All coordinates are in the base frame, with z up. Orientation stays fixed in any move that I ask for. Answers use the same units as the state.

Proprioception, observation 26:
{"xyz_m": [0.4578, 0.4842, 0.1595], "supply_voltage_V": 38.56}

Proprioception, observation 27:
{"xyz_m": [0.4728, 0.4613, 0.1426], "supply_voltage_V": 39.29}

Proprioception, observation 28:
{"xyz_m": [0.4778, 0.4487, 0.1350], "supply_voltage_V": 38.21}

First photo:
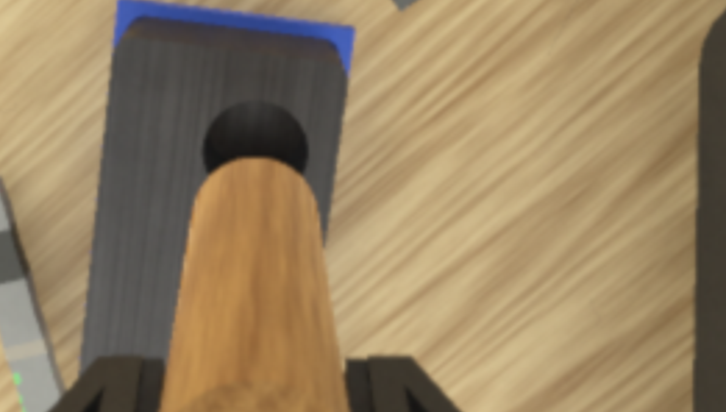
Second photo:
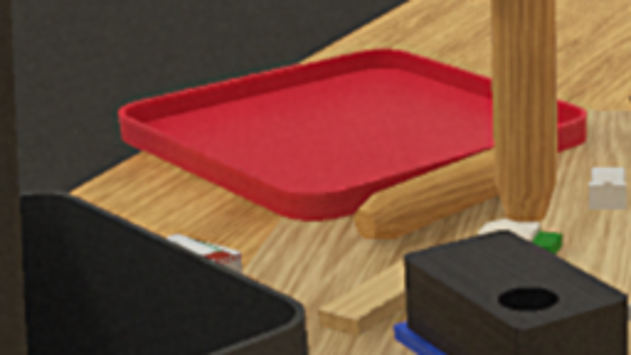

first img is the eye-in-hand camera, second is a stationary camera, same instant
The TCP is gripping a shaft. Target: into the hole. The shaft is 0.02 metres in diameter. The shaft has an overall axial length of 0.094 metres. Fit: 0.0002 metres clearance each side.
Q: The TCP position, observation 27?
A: [0.4728, 0.4613, 0.1426]

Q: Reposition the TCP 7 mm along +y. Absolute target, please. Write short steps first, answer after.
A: Now at [0.4778, 0.4487, 0.1350]
Move by [0.0000, 0.0070, 0.0000]
x: 0.4778 + 0.0000 = 0.4778
y: 0.4487 + 0.0070 = 0.4557
z: 0.1350 + 0.0000 = 0.1350
Answer: [0.4778, 0.4557, 0.1350]
